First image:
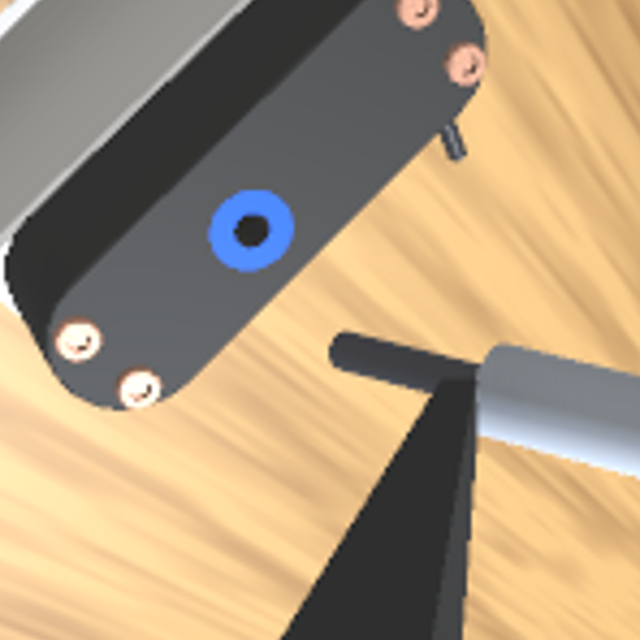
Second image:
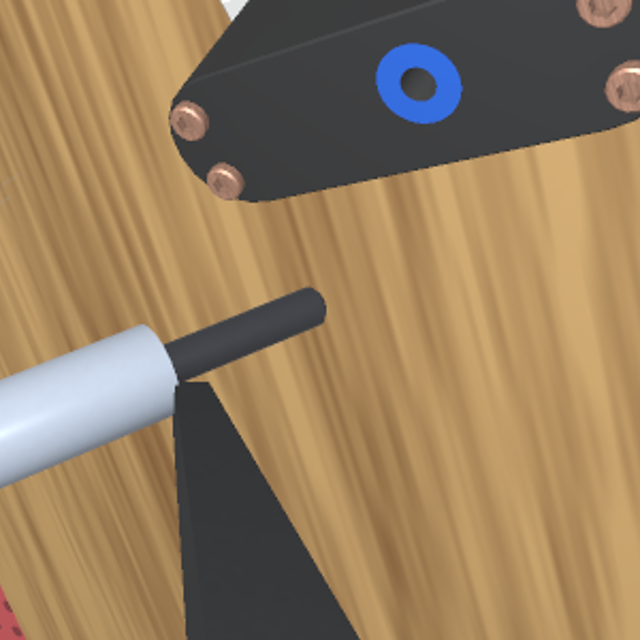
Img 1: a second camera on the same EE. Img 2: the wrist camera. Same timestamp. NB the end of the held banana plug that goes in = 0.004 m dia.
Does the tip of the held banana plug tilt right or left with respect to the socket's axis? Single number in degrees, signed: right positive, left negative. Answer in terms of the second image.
+33
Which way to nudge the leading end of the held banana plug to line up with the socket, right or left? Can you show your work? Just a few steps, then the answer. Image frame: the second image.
Tip at [318, 303], socket at [418, 84]
Gap along the axis ≈ 34.5 mm
Pushed straight in, it lands at [441, 96]
Its miss has a component of 25.4 px right
Scale that way ≈ 8.89 px/mm
Offset = 25.4 / 8.89 = 2.9 mm
So: Left
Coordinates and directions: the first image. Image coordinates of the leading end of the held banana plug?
[336, 348]
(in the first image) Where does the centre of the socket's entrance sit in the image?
[252, 230]
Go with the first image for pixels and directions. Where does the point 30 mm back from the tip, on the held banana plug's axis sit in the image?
[608, 418]
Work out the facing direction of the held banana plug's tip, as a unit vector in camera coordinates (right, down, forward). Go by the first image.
[-0.90, -0.21, 0.38]
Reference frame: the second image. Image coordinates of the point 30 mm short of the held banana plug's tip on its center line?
[41, 417]
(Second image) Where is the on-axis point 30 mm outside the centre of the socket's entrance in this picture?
[311, 260]
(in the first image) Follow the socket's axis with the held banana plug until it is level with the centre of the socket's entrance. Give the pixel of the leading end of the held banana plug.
[227, 231]
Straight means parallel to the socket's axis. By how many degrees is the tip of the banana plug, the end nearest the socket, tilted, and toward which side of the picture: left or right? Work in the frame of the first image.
34° to the left
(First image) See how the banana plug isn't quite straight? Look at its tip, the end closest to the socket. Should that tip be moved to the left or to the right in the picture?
Right
